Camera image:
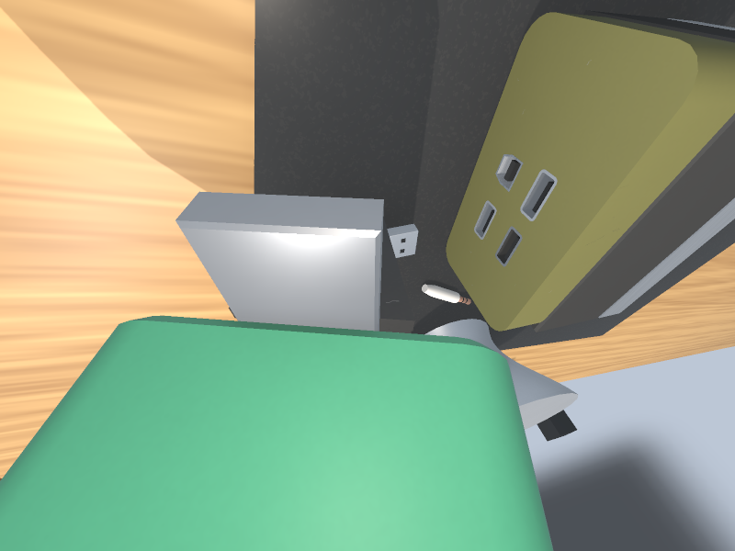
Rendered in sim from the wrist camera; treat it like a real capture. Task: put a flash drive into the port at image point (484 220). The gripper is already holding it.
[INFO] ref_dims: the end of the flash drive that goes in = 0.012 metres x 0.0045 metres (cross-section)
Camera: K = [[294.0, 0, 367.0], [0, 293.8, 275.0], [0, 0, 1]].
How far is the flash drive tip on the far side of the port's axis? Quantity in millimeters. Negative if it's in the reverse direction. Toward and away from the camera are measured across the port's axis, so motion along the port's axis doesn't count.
8
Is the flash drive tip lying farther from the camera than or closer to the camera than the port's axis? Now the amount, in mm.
8 mm farther
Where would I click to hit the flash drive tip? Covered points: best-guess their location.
(414, 239)
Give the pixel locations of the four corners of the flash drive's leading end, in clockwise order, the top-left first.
(414, 223), (418, 230), (415, 254), (411, 246)
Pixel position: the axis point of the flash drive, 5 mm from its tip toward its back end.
(402, 241)
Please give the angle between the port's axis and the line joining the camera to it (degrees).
53
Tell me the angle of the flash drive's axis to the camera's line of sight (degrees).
70
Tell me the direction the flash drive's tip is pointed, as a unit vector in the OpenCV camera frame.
[0.96, -0.21, 0.17]
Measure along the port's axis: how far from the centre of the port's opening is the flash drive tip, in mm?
25 mm
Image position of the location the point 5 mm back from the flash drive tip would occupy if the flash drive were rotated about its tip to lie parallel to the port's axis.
(402, 240)
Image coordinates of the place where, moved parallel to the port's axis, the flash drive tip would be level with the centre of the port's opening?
(471, 232)
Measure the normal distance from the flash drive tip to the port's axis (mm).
9
